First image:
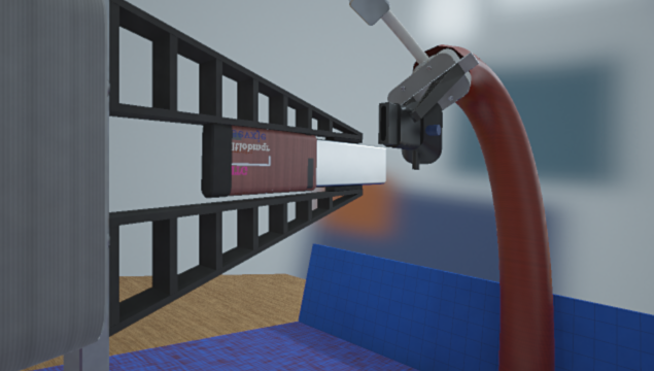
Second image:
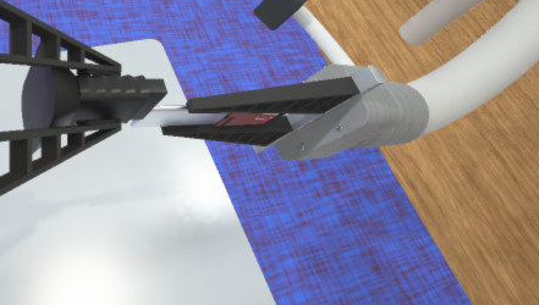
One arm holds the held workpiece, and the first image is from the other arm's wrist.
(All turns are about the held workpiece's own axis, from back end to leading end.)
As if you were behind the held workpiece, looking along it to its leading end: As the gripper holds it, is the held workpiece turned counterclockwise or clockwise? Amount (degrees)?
30 deg counterclockwise
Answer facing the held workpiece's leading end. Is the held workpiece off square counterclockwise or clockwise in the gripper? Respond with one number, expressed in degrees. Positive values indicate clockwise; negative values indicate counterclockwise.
30
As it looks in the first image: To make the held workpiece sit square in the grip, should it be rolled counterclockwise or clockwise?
counterclockwise
